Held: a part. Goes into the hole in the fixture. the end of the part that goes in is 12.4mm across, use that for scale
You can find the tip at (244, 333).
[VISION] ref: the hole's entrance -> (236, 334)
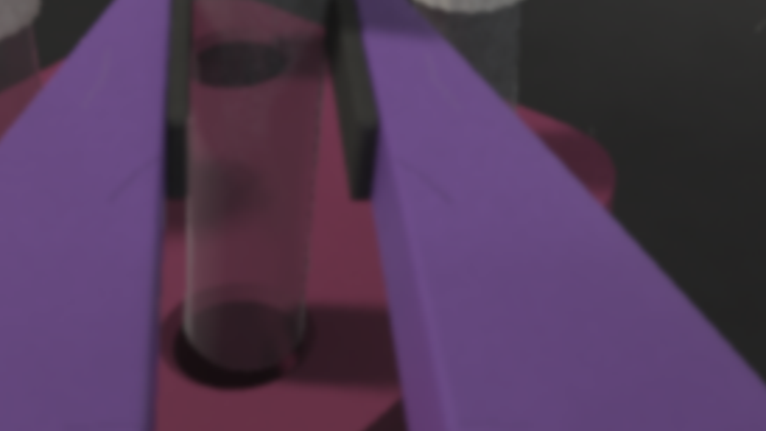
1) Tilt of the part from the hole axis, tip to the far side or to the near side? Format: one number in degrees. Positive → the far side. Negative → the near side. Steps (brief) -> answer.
Tip at (244, 333)
30 mm back along its center line: (255, 100)
If it were straight, that would be at (222, 99)
The difference has a component of 2.9 px to the near side
At about 5.88 px/mm, that's 2.9 / 5.88 = 0.5 mm
Its tail end leans asin(0.5 / 30) = 1° that way, so its tip points to the far side
Final answer: 1
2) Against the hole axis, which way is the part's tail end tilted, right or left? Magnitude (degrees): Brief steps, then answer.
Tip at (244, 333)
30 mm back along its center line: (255, 100)
If it were straight, that would be at (222, 99)
The difference has a component of 33.5 px right
At about 10.77 px/mm, that's 33.5 / 10.77 = 3.1 mm
Its tail end leans asin(3.1 / 30) = 6° that way, so its tip points left
Final answer: Right, 6 degrees
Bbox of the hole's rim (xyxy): [171, 291, 301, 381]
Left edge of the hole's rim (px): (171, 340)
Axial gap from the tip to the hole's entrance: 0.7 mm
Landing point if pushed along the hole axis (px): (244, 337)
